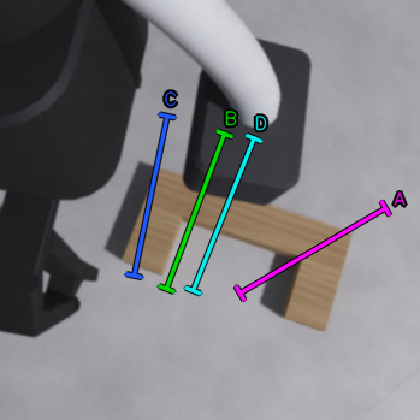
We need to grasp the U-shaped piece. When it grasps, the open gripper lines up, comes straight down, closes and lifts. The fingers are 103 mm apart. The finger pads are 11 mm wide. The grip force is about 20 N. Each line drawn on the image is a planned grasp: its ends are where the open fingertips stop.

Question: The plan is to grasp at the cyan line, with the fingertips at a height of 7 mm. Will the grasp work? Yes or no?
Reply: Yes
